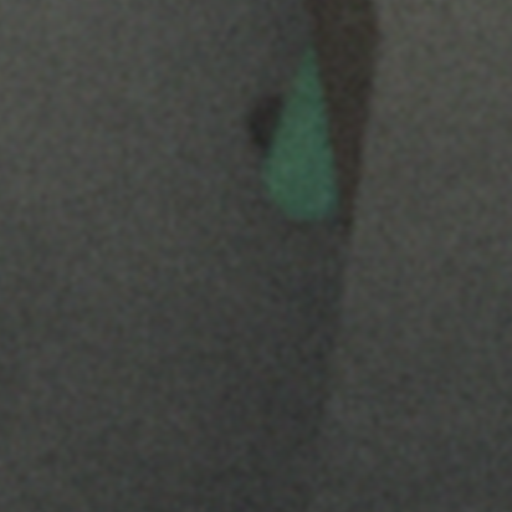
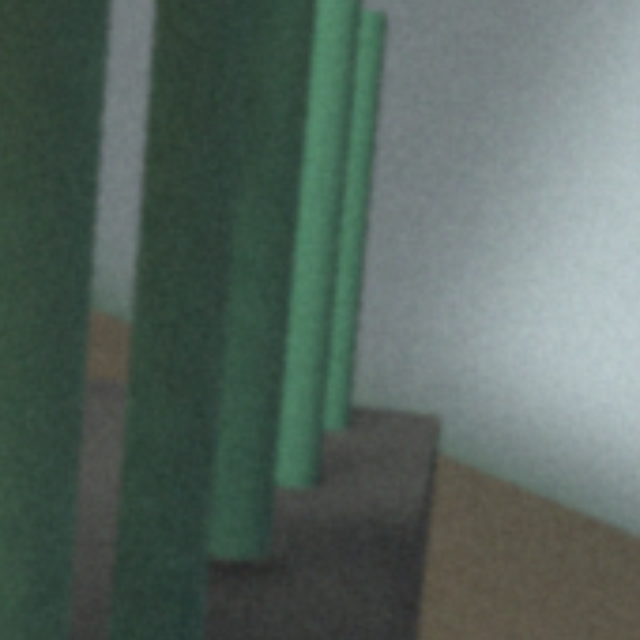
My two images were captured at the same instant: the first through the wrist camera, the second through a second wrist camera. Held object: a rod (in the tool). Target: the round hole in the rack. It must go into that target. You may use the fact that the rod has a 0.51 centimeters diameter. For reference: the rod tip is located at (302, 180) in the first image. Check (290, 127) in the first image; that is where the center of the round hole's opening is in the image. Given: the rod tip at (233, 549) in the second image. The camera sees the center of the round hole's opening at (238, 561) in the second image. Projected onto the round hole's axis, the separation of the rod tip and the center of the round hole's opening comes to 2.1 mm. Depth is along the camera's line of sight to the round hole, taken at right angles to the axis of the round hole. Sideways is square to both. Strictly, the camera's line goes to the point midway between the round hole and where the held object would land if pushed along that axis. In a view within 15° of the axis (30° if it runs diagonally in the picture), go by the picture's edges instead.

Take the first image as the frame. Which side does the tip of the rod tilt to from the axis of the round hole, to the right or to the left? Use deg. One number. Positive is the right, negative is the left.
0.0

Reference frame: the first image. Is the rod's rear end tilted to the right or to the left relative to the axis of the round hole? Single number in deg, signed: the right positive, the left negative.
0.0

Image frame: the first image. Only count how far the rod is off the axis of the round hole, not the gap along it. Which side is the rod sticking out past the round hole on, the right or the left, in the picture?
right

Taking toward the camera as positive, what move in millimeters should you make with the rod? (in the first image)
-4.2 mm
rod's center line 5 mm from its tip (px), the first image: (316, 144)
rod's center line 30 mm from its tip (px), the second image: (270, 119)
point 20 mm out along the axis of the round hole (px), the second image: (261, 290)
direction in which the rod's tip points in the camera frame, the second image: [-0.09, 0.98, 0.16]
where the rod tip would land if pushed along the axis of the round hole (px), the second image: (231, 577)
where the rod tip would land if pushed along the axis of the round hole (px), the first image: (297, 194)
